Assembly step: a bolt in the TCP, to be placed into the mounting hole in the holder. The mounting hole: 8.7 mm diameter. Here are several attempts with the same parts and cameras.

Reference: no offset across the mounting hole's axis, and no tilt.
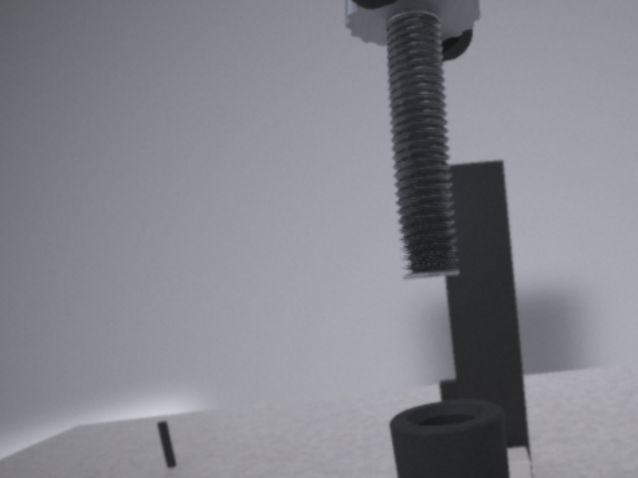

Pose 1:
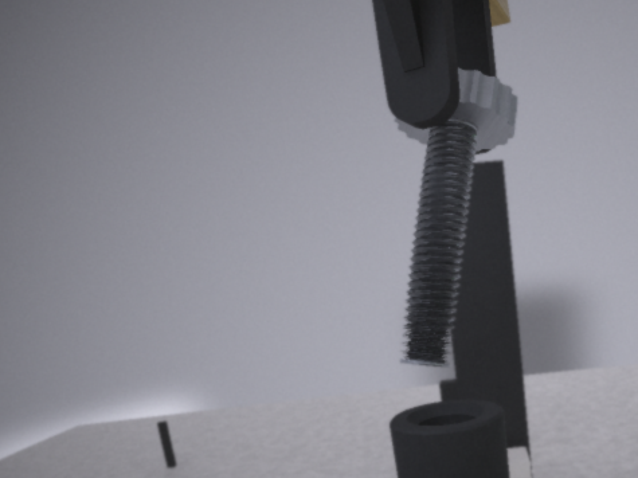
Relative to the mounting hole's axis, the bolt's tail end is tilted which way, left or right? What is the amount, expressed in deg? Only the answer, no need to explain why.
12° right
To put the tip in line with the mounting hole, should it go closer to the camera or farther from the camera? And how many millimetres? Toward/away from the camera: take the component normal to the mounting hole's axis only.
5.3 mm closer
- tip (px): (424, 365)
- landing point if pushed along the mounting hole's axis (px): (429, 406)

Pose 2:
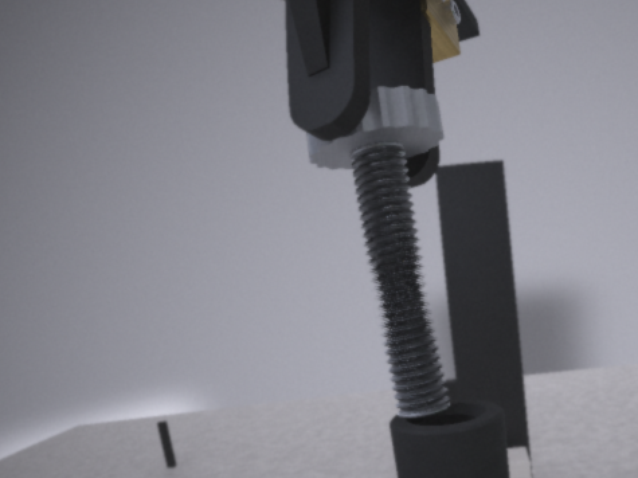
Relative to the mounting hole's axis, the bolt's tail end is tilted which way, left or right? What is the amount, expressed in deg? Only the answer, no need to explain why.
5° left
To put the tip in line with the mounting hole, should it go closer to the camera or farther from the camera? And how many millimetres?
1.3 mm closer
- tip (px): (424, 410)
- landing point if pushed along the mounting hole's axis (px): (424, 413)

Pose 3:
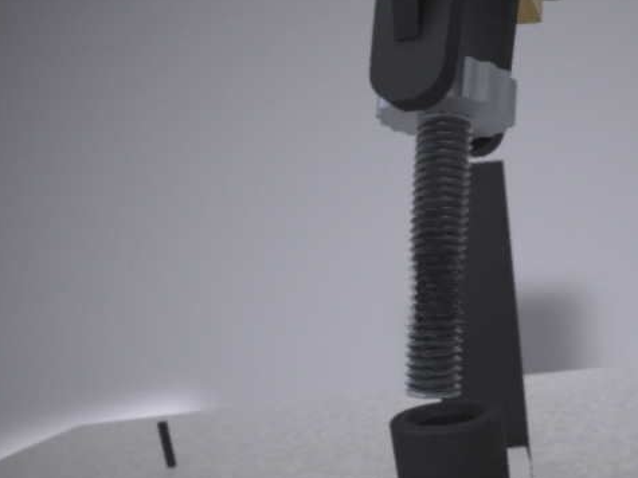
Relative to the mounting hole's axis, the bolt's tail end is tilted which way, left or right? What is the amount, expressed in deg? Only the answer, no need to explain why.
8° right
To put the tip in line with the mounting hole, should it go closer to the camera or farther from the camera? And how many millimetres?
1.4 mm farther
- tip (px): (432, 394)
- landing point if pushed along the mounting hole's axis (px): (435, 417)

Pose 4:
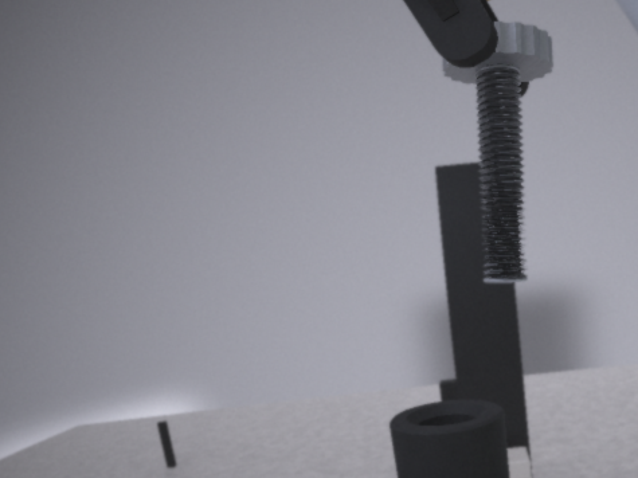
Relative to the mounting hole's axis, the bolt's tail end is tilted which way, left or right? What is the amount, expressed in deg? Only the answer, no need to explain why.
2° right
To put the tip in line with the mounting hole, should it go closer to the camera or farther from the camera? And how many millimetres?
20.5 mm closer
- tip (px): (505, 281)
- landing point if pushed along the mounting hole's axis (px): (513, 377)

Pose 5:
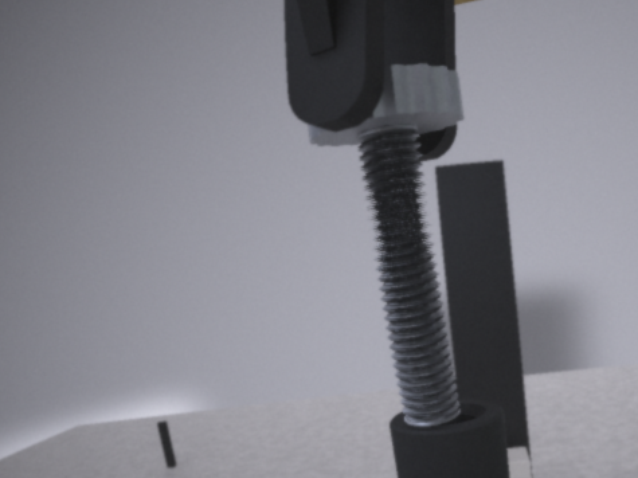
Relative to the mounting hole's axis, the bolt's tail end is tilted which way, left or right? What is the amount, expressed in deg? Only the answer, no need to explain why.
3° left
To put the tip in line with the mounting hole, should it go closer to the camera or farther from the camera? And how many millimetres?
2.7 mm farther
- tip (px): (432, 416)
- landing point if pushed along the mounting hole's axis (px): (433, 420)

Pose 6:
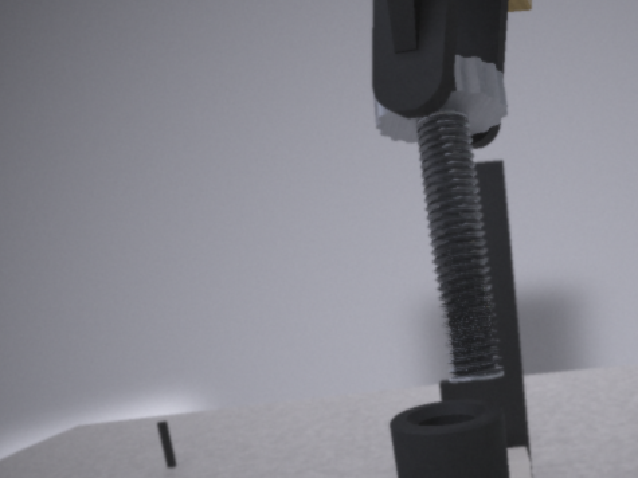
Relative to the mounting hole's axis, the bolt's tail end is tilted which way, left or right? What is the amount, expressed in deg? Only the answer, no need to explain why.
2° left
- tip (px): (476, 378)
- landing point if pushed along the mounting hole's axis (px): (480, 410)

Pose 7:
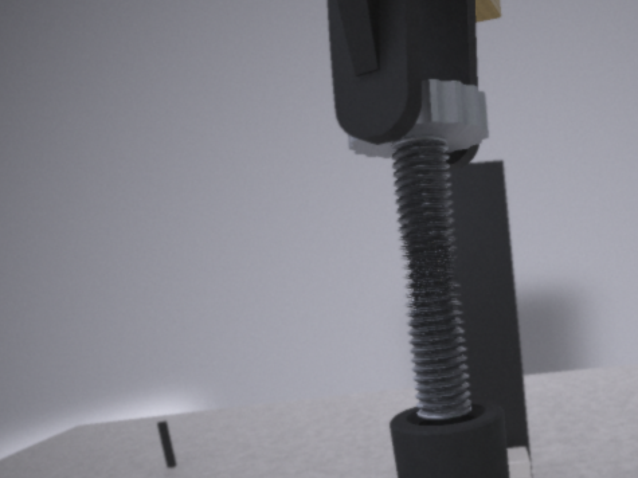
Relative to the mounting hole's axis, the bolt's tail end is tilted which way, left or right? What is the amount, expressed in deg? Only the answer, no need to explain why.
0°
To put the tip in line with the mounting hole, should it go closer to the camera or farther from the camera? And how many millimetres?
0.1 mm closer
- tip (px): (444, 412)
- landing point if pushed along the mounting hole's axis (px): (445, 413)
